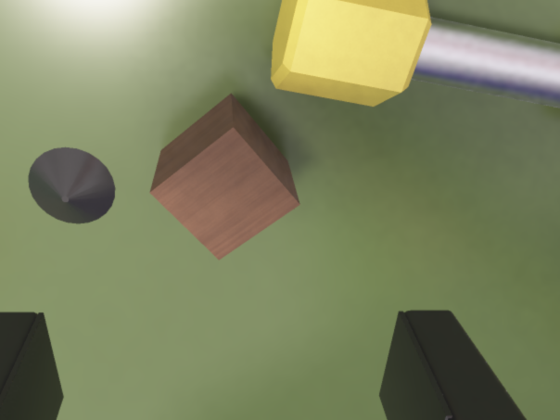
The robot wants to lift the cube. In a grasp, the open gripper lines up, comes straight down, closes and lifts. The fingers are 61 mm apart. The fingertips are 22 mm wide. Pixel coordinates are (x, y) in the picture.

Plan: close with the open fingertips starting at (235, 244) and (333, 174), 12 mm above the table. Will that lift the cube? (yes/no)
no
